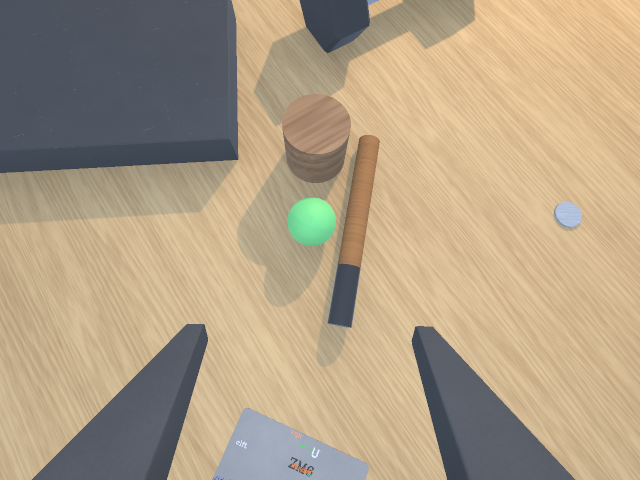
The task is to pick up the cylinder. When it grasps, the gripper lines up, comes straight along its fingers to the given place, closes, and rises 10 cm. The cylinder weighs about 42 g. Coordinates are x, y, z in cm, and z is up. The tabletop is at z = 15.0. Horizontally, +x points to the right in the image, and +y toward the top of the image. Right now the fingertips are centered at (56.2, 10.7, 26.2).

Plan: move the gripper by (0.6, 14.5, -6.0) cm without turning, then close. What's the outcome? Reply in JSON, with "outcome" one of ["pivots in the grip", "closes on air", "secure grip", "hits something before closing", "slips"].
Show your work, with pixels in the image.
Open fingertips: (262, 99) and (380, 102)
Their height above the table: 5.1 cm
Way in: clear.
Between the pads: nothing. They close 0.5 cm to the side of it.
Answer: {"outcome": "closes on air"}

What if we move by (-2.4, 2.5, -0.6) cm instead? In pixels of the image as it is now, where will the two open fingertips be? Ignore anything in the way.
(154, 268) and (345, 270)

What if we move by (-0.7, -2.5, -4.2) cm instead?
(213, 390) and (377, 390)

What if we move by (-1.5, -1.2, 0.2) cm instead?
(157, 368) and (375, 369)

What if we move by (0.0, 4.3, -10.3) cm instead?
(255, 269) and (366, 270)

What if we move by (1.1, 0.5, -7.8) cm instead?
(264, 324) and (393, 325)

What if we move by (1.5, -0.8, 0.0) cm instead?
(246, 353) and (455, 355)

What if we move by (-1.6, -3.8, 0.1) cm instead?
(148, 449) and (375, 449)

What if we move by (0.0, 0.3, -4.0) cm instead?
(231, 325) and (389, 327)
